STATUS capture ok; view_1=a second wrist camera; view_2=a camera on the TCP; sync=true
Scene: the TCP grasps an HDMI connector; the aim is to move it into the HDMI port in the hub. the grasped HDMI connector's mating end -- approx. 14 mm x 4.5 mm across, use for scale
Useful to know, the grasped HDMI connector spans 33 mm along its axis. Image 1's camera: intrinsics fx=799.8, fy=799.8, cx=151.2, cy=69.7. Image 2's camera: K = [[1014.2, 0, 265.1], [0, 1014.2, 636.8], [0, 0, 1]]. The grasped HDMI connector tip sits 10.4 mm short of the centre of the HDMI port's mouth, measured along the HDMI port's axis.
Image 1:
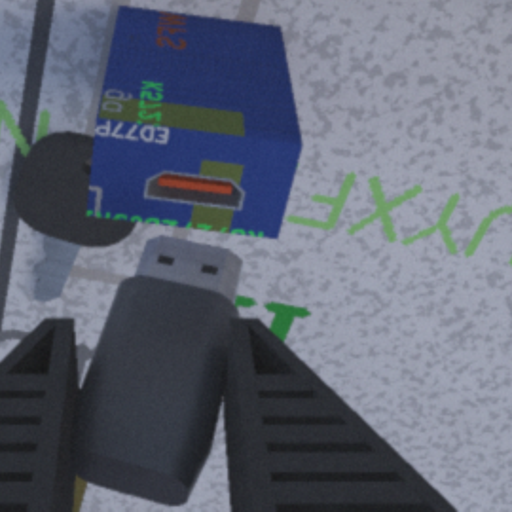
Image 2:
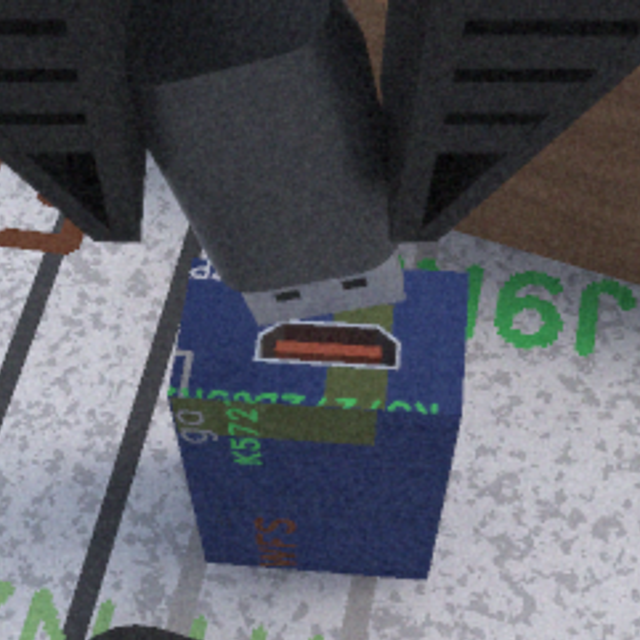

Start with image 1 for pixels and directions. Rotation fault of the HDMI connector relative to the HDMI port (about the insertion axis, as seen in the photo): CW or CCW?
CCW

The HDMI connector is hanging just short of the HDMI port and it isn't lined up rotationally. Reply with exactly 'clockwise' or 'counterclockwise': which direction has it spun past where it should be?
counterclockwise

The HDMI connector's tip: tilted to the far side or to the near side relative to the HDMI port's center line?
Near side

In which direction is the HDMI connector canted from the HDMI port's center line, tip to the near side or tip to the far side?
Near side

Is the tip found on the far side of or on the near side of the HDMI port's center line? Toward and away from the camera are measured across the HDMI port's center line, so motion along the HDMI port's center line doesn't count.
Far side
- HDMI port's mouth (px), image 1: (195, 189)
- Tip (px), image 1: (194, 250)
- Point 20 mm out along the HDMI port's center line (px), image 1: (194, 286)
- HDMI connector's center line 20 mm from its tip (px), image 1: (157, 377)
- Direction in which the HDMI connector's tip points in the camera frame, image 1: [0.27, -0.62, 0.74]
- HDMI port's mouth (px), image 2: (328, 343)
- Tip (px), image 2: (330, 293)
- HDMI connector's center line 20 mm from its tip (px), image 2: (274, 150)
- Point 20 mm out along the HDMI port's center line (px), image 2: (329, 192)
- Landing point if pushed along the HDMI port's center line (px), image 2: (329, 364)
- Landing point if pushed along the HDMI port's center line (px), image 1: (195, 203)
